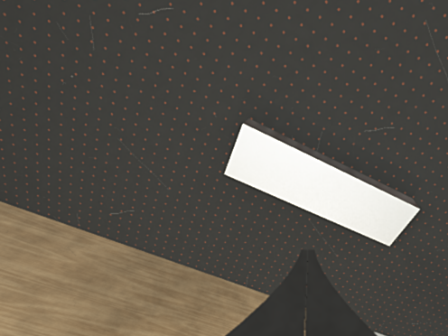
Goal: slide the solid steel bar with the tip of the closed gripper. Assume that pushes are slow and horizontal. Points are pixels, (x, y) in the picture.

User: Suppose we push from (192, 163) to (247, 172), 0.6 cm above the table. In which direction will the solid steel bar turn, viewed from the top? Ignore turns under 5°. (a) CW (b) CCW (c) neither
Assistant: c
